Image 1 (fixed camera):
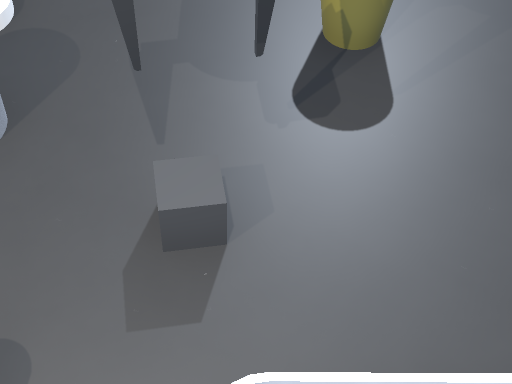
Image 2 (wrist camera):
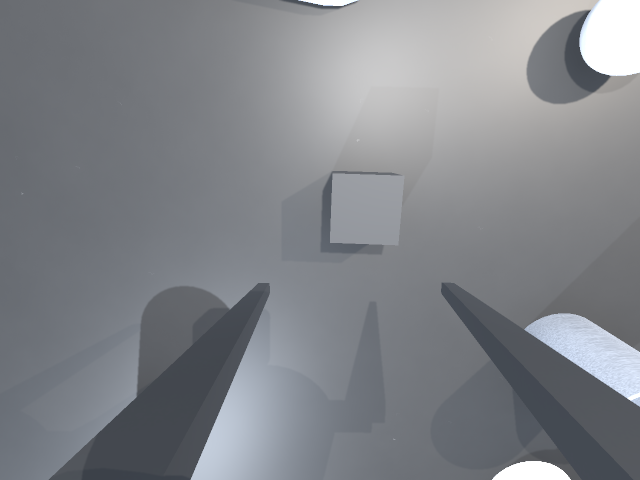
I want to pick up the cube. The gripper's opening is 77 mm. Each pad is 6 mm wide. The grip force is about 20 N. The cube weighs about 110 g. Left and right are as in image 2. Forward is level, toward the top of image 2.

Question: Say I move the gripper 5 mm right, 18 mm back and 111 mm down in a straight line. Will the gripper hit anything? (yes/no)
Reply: no
